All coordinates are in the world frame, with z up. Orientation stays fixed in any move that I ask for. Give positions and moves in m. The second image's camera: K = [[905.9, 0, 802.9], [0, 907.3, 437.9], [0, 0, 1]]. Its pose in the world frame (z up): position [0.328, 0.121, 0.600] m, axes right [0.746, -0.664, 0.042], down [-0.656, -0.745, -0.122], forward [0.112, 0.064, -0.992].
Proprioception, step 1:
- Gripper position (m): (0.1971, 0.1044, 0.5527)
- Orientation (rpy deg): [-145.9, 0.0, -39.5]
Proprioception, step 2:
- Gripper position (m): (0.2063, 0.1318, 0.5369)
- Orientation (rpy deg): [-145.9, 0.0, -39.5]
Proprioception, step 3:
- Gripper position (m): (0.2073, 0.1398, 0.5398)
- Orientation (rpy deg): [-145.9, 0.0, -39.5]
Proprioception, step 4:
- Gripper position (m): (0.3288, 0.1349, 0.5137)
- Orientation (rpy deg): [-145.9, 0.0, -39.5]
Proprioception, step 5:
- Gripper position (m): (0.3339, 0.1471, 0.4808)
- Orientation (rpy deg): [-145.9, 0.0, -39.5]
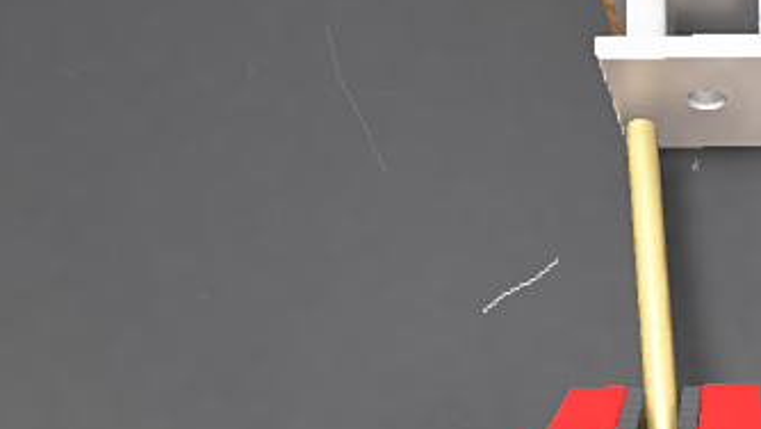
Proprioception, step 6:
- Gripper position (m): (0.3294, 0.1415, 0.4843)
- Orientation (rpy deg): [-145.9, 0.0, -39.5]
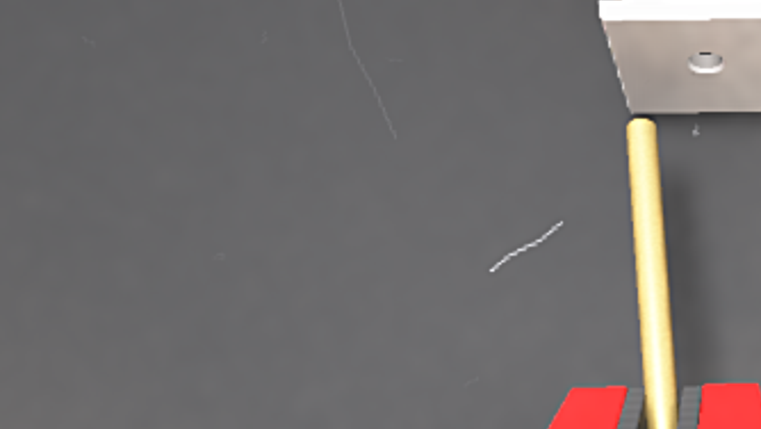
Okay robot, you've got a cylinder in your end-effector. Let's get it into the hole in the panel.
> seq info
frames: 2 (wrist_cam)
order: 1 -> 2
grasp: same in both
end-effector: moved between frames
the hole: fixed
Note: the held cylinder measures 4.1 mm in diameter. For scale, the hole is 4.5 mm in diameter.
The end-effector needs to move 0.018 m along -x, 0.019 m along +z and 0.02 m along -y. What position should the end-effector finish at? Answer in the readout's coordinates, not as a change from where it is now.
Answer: (0.3114, 0.1215, 0.5033)

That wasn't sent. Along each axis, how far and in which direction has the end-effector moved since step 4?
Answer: (0.0006, 0.0066, -0.0294)
